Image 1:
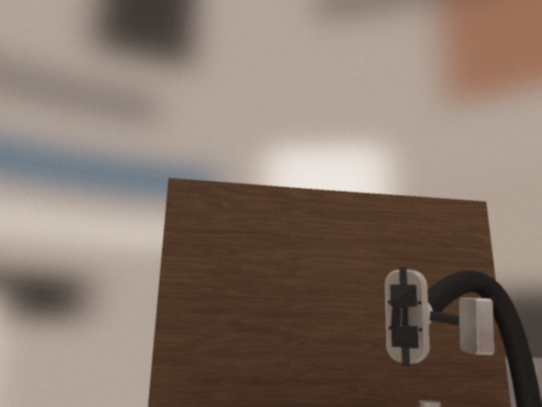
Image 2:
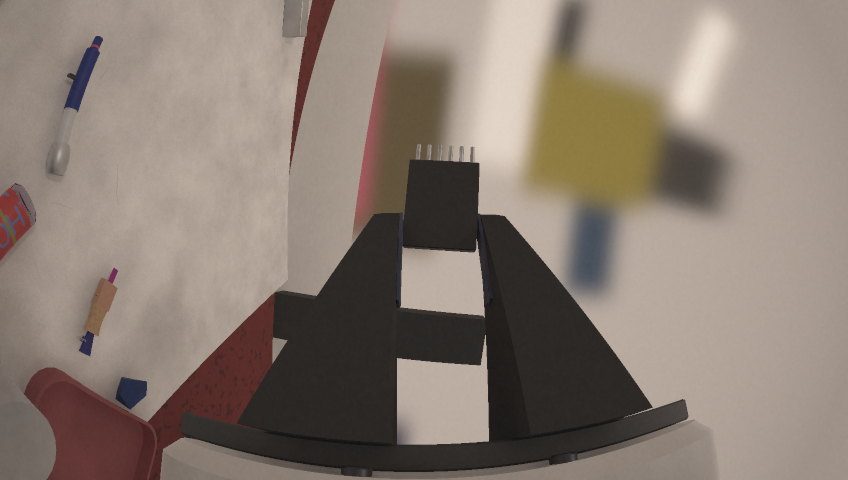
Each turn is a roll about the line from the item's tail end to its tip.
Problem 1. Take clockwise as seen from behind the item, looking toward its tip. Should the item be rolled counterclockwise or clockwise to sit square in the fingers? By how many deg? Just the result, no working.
6° clockwise
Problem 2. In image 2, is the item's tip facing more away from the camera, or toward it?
away
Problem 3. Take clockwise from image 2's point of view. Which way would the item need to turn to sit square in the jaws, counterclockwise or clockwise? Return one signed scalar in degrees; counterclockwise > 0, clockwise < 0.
-6
